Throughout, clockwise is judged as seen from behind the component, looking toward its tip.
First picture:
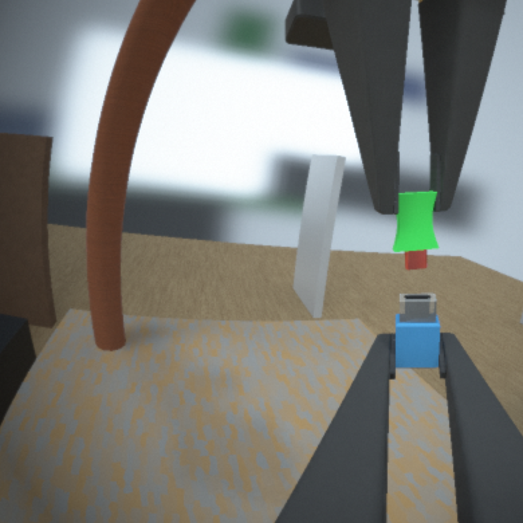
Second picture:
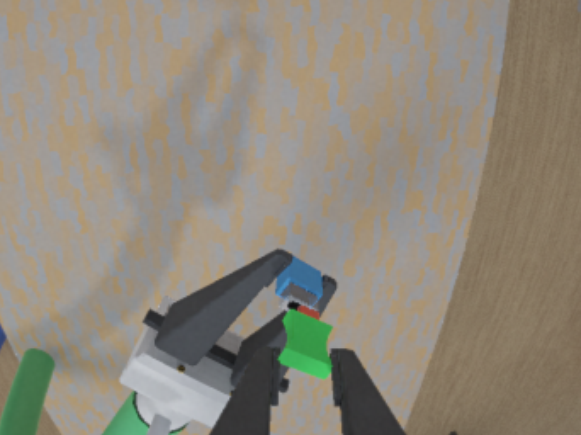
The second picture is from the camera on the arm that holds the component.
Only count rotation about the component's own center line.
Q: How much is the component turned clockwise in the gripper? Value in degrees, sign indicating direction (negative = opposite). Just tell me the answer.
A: 24
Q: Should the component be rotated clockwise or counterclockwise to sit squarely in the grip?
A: counterclockwise
